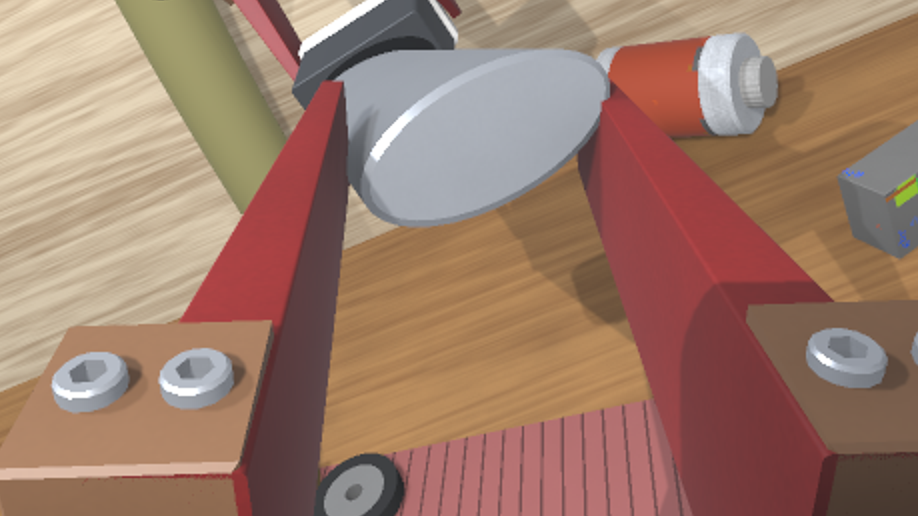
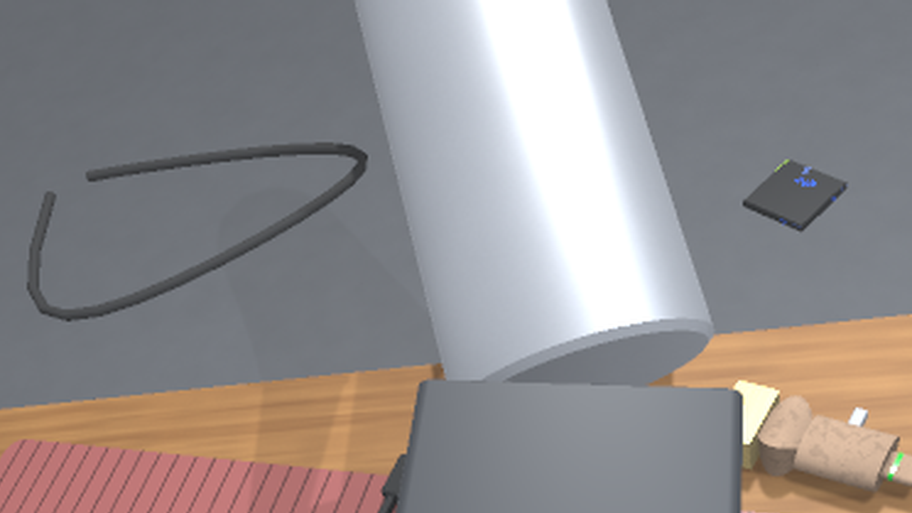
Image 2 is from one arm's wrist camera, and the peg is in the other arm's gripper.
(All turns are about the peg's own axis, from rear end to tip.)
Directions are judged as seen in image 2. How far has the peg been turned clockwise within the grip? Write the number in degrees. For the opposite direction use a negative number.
25
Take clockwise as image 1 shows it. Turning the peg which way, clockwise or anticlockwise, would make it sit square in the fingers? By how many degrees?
clockwise, 25 degrees
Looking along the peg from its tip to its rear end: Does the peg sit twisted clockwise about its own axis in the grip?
yes
